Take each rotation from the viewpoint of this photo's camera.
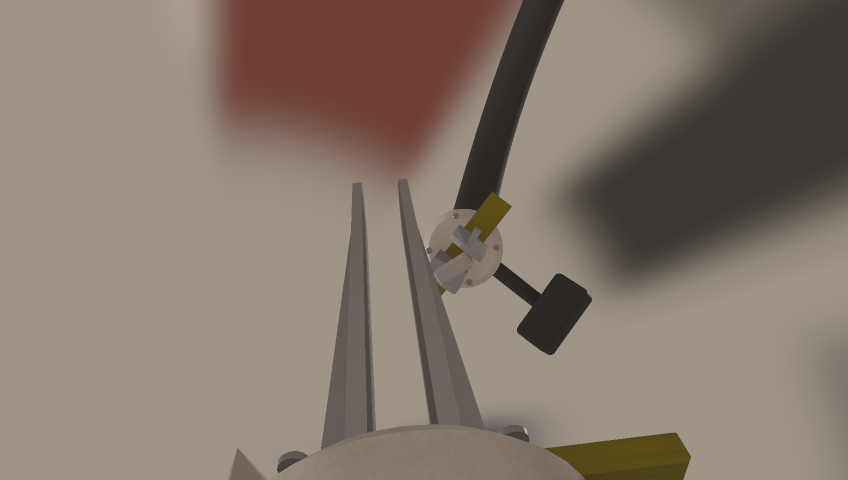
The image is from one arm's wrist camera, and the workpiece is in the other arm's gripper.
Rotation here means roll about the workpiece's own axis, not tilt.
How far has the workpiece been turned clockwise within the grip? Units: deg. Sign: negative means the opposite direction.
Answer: 19

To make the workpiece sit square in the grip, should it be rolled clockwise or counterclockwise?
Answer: Counterclockwise
